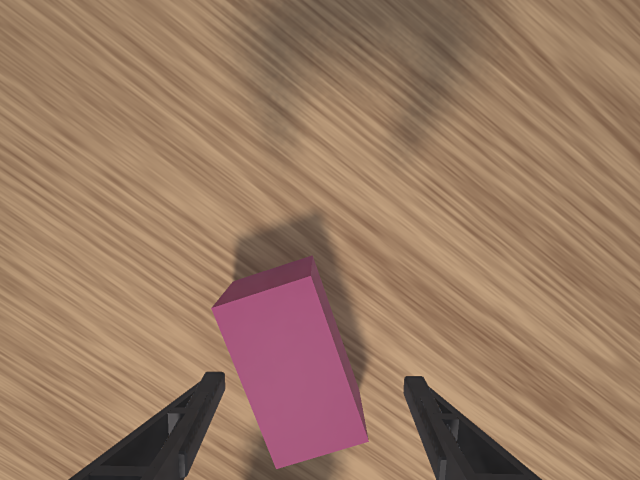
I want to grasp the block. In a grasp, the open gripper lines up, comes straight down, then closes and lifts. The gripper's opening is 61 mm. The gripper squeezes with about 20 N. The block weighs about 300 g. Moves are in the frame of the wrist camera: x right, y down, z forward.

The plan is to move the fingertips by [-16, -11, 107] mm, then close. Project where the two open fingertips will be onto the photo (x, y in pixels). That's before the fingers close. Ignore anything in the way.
[242, 299] and [339, 301]

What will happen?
A finger hits the block on the way in.

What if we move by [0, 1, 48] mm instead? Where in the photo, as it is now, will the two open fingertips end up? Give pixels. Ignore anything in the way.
[251, 343] and [381, 346]

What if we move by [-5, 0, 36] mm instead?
[236, 349] and [374, 353]

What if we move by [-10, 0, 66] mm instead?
[239, 333] and [356, 335]
